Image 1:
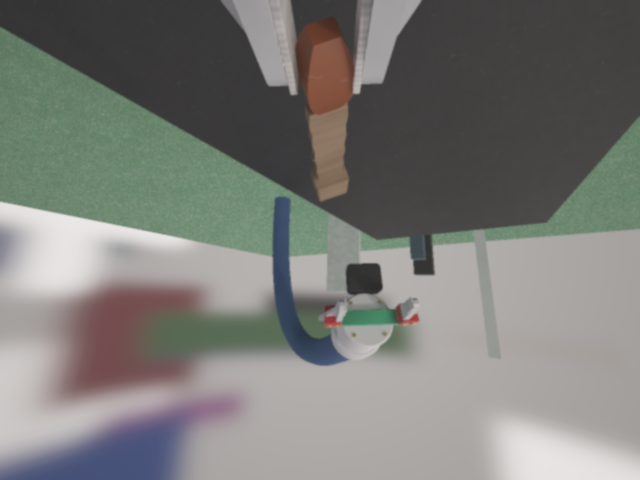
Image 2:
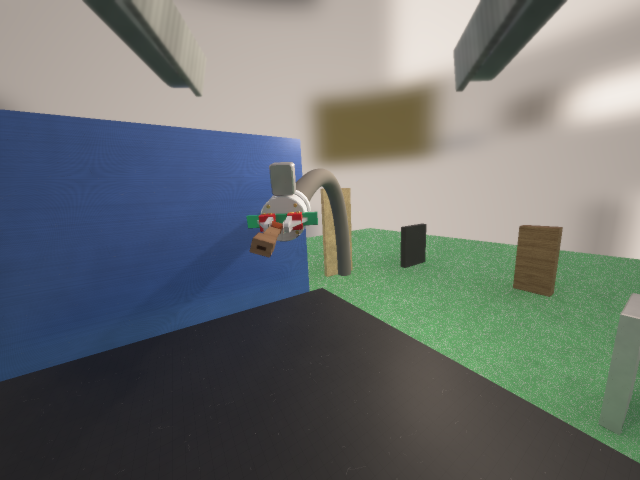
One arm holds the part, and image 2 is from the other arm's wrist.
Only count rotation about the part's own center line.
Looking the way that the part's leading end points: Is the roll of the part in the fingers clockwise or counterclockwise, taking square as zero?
counterclockwise
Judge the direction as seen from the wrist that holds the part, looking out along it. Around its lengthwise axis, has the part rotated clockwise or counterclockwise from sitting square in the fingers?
counterclockwise
